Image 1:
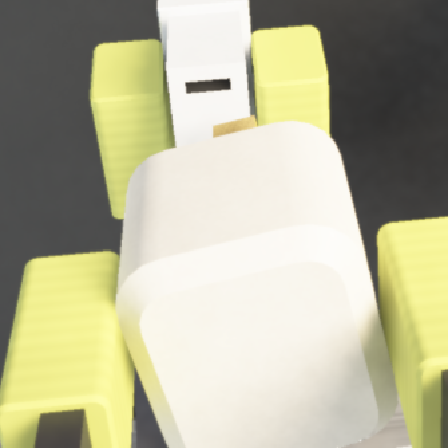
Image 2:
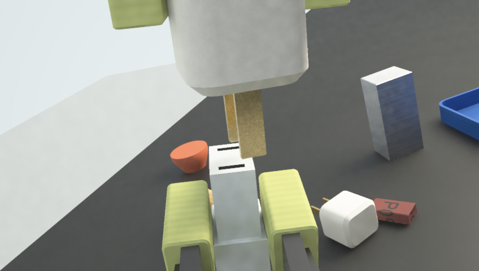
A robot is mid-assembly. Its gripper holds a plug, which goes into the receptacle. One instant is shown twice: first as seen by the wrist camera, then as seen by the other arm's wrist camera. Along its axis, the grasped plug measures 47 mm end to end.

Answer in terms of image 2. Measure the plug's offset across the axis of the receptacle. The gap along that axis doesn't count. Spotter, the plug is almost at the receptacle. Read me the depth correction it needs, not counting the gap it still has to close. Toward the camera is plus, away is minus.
-4 mm
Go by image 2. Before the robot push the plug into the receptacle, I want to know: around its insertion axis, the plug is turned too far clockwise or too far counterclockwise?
Too far counterclockwise
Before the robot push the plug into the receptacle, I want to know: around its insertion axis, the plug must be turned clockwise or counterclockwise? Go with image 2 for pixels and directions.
Clockwise
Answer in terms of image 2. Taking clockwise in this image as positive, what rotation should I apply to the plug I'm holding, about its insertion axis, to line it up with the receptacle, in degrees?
+10°
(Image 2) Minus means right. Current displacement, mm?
-5 mm
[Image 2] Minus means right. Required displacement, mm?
5 mm
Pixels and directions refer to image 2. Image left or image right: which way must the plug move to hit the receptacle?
Image left
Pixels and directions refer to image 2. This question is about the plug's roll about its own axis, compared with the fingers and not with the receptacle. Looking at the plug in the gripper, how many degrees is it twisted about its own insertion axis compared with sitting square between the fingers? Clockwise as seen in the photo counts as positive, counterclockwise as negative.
-10°
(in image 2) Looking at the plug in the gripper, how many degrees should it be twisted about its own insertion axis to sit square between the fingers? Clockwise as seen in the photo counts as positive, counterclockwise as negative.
10°
